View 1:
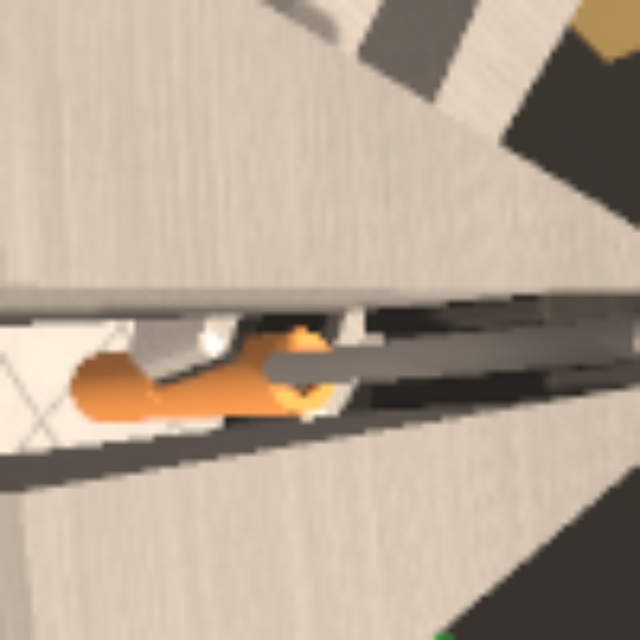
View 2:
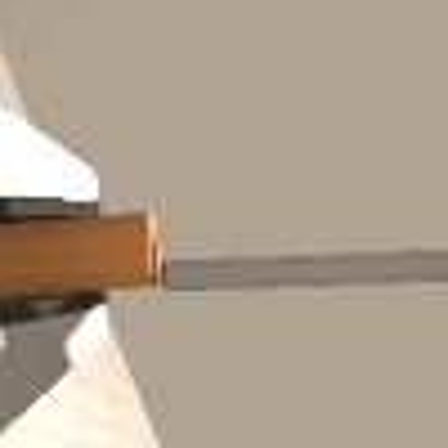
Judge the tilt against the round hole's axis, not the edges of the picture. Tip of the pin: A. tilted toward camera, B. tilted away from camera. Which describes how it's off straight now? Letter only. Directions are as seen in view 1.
B
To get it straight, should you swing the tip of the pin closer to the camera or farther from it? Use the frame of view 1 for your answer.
closer
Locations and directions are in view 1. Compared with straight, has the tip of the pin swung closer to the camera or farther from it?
farther
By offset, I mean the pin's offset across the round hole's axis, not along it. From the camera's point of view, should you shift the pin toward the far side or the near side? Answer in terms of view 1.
The far side
